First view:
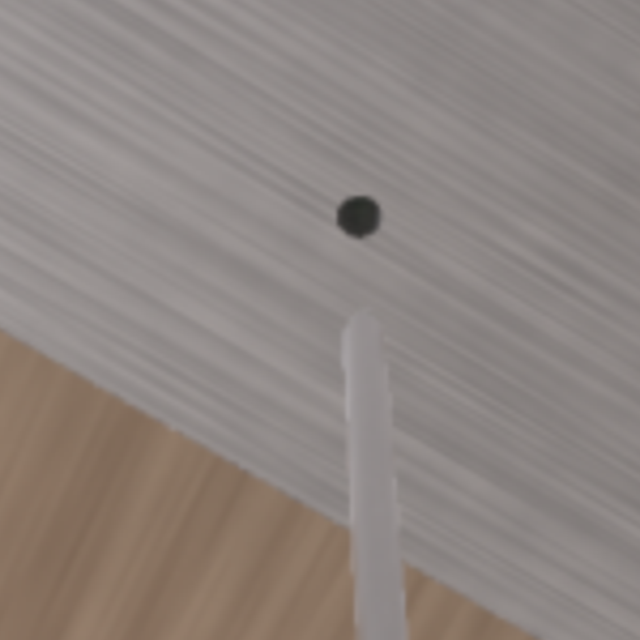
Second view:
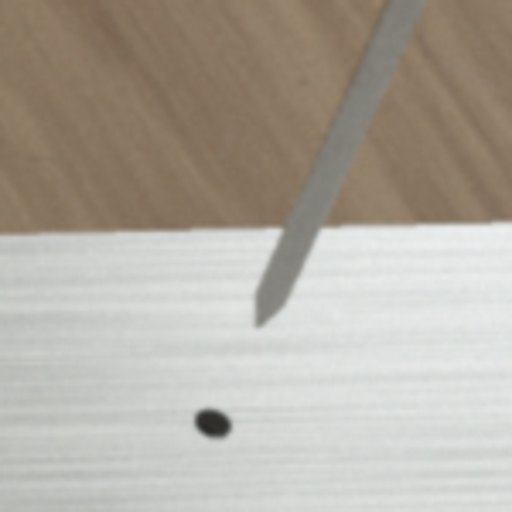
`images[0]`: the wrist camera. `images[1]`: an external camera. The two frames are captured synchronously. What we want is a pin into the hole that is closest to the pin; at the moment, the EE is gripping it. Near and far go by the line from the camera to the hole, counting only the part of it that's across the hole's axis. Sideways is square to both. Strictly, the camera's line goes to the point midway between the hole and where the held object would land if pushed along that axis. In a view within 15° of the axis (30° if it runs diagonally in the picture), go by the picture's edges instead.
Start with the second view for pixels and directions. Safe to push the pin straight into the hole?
Yes. It's lined up and straight, so push it straight in.
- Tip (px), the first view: (362, 307)
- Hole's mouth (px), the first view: (359, 217)
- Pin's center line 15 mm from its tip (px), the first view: (371, 458)
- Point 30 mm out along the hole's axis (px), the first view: (374, 505)
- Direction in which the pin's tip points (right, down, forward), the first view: [0.00, -0.28, 0.96]
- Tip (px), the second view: (257, 327)
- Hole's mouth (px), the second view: (212, 423)
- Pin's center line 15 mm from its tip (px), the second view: (323, 181)
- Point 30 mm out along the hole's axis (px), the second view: (342, 139)
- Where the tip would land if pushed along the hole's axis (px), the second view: (214, 423)
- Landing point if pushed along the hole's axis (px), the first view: (357, 216)
